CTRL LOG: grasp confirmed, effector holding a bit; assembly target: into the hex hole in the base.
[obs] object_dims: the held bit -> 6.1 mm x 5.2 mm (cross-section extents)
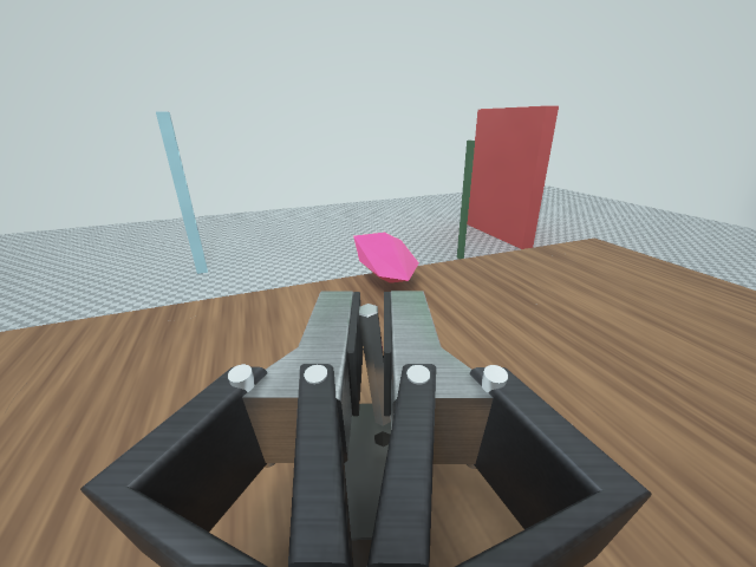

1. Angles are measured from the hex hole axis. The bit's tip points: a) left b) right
b

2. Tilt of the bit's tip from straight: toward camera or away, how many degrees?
Away, 6.9°

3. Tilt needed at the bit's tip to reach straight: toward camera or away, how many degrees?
Toward, 6.9°

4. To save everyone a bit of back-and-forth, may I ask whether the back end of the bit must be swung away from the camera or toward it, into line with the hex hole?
Away
